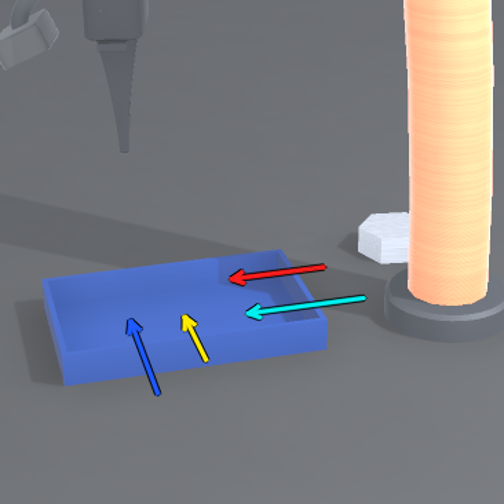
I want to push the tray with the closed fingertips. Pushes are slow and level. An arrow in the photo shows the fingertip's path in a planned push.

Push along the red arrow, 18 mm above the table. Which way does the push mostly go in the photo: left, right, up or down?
left

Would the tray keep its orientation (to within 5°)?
No.
